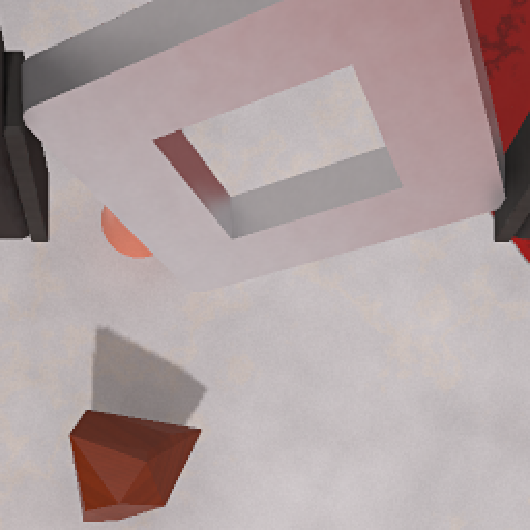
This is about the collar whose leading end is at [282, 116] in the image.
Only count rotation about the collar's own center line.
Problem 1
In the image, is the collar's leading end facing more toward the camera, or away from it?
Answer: Away
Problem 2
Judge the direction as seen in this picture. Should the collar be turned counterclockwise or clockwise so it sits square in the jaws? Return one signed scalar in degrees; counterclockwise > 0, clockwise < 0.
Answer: -27
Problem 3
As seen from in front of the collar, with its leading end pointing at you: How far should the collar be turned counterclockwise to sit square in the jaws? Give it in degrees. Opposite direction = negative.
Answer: 27
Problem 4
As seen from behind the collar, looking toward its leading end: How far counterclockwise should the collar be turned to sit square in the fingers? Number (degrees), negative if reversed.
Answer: -27
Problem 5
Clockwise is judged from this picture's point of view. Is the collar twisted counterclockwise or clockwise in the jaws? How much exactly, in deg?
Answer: Counterclockwise, 27°
